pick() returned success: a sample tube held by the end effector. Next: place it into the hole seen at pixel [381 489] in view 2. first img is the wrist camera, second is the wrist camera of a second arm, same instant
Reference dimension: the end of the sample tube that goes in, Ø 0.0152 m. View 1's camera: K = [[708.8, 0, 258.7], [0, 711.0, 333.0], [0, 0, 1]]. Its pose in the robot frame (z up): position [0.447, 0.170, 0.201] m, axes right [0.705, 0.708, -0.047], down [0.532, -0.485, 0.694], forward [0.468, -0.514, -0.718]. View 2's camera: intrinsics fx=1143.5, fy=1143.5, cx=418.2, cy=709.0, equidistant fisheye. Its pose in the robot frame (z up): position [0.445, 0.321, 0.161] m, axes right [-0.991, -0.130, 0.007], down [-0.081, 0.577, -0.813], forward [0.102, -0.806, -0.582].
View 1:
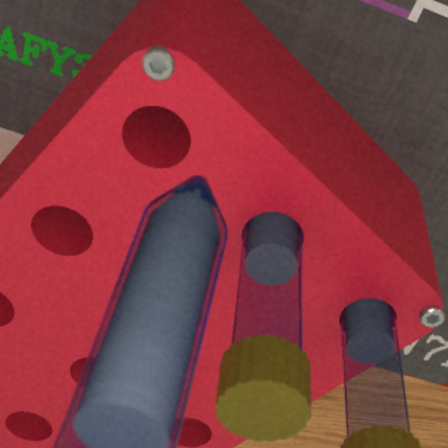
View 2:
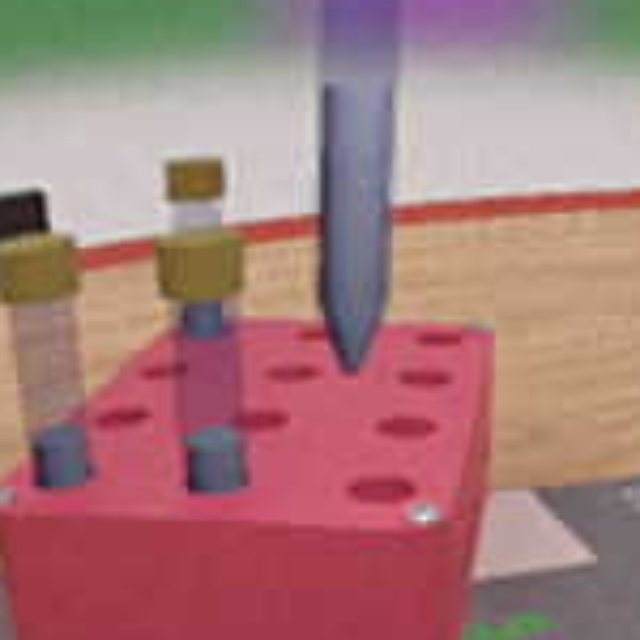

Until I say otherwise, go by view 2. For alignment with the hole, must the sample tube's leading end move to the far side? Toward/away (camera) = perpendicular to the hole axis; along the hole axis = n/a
Yes

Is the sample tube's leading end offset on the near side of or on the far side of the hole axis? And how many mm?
Near side, 15 mm

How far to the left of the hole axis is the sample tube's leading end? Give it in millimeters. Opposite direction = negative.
6

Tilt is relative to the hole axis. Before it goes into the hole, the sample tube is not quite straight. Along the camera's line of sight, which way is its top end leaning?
Away from the camera

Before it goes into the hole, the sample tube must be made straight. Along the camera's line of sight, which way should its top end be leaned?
Toward the camera

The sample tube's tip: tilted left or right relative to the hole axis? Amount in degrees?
Left, 2 degrees
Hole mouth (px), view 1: (156, 138)
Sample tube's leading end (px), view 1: (198, 183)
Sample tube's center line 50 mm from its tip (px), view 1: (134, 391)
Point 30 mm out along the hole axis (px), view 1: (133, 213)
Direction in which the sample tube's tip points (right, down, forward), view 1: [0.12, -0.72, 0.68]
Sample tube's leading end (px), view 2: (350, 372)
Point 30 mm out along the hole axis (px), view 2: (380, 361)
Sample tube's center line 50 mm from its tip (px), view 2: (356, 122)
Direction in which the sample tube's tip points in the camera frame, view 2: [-0.04, 0.86, 0.51]
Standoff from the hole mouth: 33 mm
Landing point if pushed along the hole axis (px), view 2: (353, 519)
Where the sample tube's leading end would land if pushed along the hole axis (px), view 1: (214, 102)
